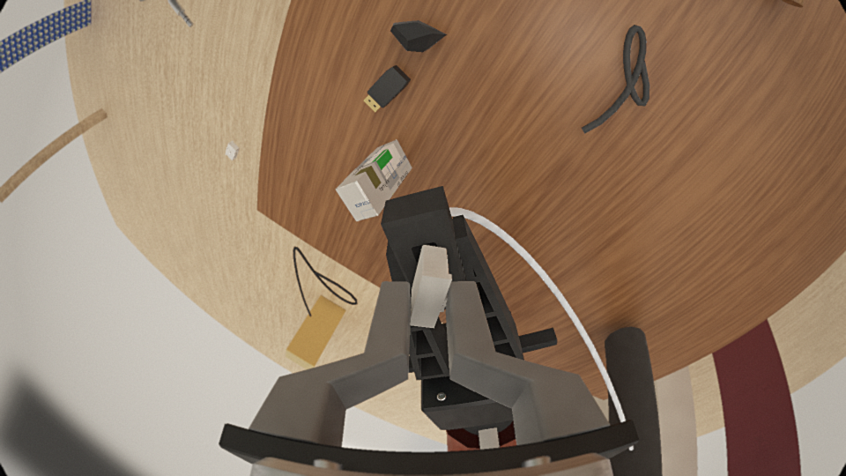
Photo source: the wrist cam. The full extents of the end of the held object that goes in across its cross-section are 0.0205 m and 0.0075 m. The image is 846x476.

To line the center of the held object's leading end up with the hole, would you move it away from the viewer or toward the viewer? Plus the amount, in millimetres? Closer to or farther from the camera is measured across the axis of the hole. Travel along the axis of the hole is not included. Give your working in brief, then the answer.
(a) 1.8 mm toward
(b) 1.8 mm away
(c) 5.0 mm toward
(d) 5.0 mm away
Leading end at (428, 270), hole at (431, 268)
Gap along the axis ≈ 2.8 mm
Pushed straight in, it lands at (427, 264)
Its miss has a component of 4.1 px toward the viewer
Scale that way ≈ 2.24 px/mm
Offset = 4.1 / 2.24 = 1.8 mm
So: b
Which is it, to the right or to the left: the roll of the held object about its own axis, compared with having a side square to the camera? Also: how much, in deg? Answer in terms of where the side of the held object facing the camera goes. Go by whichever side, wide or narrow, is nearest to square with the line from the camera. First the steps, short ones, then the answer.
Across its leading end, its midline runs from (416, 268) to (439, 272)
Square to the camera, that would run from (416, 270) to (439, 270)
So it's rolled about 13° to the right
So: 13° right
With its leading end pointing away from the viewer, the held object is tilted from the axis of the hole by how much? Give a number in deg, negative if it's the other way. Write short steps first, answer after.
If it were straight, the held object would be seen about 43° from end-on
It's seen about 43° from end-on
Its rear end leans 43 - 43 = 0°
So: 0
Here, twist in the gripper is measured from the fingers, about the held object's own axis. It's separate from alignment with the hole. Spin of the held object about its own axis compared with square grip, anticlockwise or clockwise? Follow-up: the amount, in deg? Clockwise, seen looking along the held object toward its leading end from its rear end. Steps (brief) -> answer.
Across its leading end, its midline runs from (416, 268) to (439, 272)
Square in the fingers, that would run from (416, 270) to (439, 270)
So it's rolled about 11° clockwise
So: 11° clockwise
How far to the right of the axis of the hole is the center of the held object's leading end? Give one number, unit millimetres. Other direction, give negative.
-1.3
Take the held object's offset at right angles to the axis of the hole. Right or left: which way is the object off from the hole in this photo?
It's off to the left.
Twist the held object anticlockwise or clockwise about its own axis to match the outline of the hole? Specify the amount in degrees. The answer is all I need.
27° anticlockwise
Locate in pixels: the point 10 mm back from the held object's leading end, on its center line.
(428, 293)
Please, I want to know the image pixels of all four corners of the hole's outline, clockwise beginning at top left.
(410, 247), (435, 241), (450, 287), (428, 291)
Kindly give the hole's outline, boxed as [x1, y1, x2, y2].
[410, 241, 450, 291]
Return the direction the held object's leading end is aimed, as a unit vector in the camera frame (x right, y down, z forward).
[0.00, -0.59, 0.80]
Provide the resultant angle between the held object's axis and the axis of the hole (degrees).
0
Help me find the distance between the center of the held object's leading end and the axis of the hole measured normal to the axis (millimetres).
2.2
